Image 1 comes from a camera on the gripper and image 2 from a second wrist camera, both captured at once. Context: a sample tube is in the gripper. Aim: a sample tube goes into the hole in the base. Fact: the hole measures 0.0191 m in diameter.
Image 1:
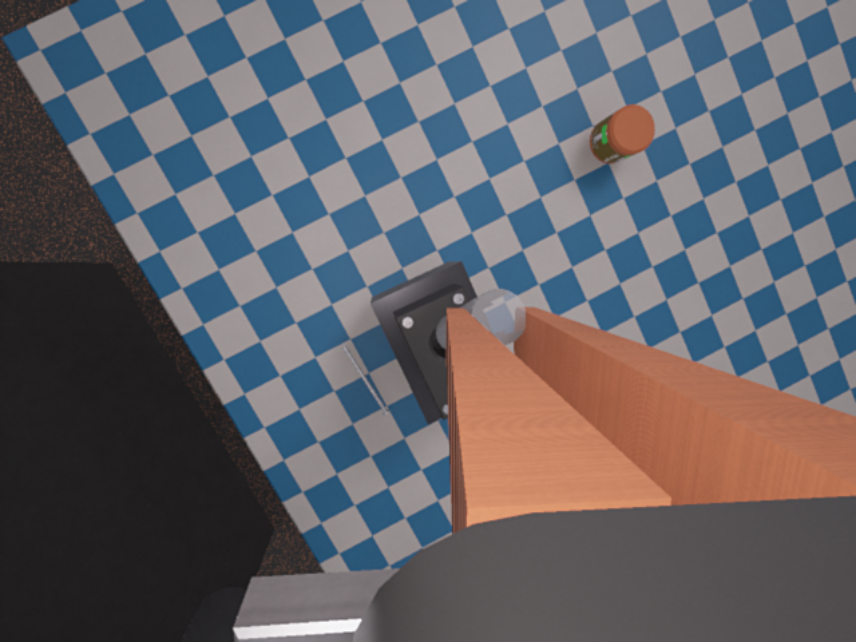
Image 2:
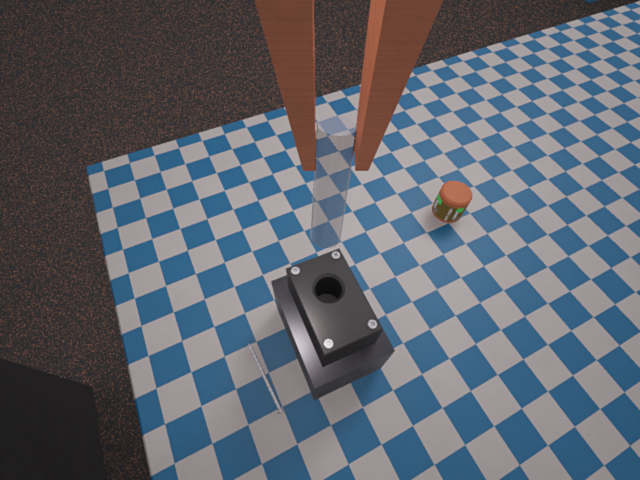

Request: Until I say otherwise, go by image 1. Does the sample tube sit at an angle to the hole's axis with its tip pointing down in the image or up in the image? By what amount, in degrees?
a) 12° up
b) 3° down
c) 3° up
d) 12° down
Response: d
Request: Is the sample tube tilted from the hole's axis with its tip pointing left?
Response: yes
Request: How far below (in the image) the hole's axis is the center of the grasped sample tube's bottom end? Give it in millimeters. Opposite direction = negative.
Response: -12.4
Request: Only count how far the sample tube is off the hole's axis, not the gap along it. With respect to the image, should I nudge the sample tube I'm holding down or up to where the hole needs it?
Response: down
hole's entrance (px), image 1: (448, 342)
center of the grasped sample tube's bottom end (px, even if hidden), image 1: (454, 332)
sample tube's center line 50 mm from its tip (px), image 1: (481, 323)
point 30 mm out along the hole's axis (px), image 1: (457, 352)
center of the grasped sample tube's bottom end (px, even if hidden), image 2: (325, 237)
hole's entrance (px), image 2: (328, 288)
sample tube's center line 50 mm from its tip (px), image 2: (332, 168)
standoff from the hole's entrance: 46.3 mm
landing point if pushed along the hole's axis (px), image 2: (323, 271)
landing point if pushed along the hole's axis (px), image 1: (441, 321)
